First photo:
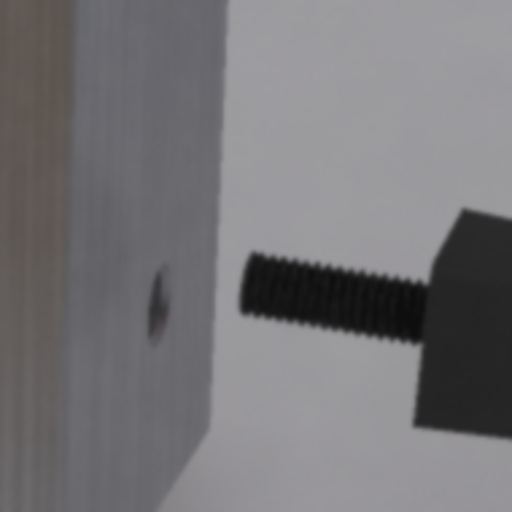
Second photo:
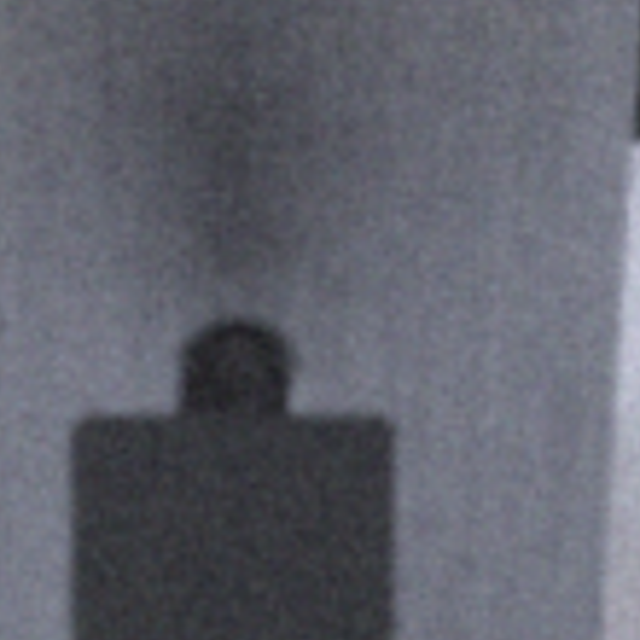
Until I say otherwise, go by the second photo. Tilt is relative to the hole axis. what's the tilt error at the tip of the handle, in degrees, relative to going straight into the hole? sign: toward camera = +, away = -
+2°

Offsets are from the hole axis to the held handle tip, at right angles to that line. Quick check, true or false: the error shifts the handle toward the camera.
True

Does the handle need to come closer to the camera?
No.

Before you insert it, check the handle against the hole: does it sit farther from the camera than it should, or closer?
Closer
